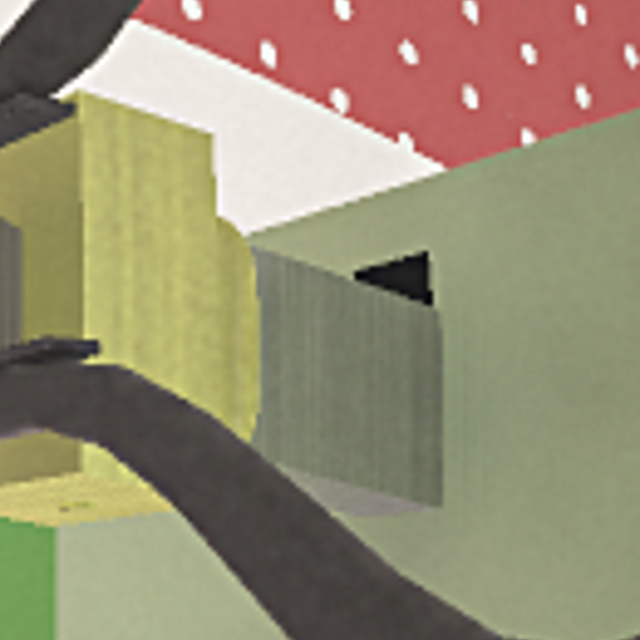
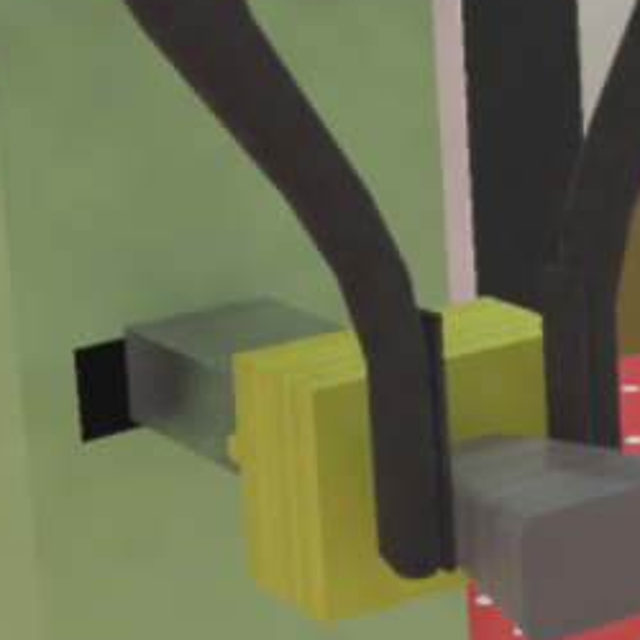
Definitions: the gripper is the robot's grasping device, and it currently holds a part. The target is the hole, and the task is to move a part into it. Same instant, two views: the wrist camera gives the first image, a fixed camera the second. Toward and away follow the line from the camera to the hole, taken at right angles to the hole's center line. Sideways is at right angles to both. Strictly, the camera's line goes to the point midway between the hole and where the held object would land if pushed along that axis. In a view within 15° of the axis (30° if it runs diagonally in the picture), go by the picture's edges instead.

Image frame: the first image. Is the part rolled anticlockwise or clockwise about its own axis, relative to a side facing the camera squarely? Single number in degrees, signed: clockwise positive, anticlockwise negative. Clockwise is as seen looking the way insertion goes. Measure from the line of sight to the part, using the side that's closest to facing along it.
-18
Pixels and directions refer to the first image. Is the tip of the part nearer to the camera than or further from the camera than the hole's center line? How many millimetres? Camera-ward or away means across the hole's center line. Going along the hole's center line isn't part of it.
nearer, 2.8 mm
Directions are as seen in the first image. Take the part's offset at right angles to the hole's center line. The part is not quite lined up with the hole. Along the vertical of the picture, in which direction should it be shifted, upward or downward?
Upward
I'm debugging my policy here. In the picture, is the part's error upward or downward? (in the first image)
Downward
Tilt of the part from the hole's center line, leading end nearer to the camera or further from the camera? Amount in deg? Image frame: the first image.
nearer, 1°
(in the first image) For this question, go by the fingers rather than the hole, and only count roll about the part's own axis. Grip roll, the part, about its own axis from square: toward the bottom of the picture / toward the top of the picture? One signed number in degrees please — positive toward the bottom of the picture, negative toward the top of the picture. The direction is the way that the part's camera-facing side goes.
0
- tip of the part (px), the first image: (406, 416)
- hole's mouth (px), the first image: (397, 357)
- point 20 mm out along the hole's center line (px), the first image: (244, 324)
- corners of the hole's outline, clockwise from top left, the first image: (353, 271), (428, 250), (441, 450), (363, 462)
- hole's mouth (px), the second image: (149, 378)
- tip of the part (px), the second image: (195, 354)
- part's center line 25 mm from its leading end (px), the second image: (322, 413)
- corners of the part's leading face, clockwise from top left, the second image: (123, 326), (258, 297), (264, 381), (130, 413)
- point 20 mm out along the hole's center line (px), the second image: (258, 421)
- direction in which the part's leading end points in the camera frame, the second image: [-0.52, -0.14, 0.84]
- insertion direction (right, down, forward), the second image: [-0.57, -0.13, 0.81]
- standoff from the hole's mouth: 0.7 mm
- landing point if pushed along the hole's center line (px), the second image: (192, 353)
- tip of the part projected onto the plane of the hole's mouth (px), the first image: (411, 417)
